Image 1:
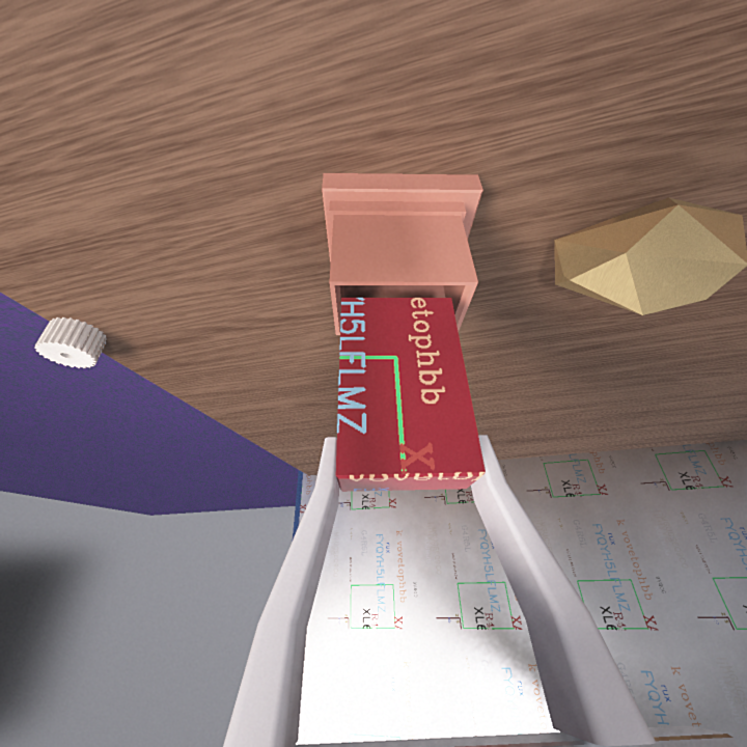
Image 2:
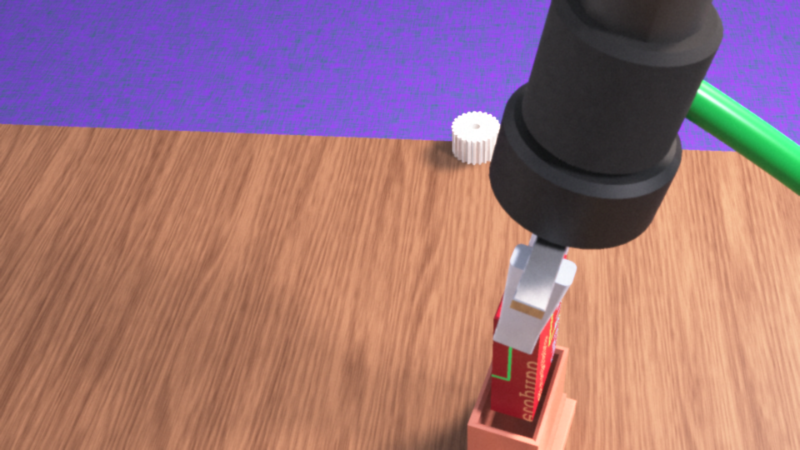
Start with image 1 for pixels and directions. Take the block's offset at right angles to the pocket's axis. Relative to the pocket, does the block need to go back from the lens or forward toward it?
Back from the lens, 1.7 mm.
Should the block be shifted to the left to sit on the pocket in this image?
No
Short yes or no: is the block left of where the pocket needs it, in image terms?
Yes
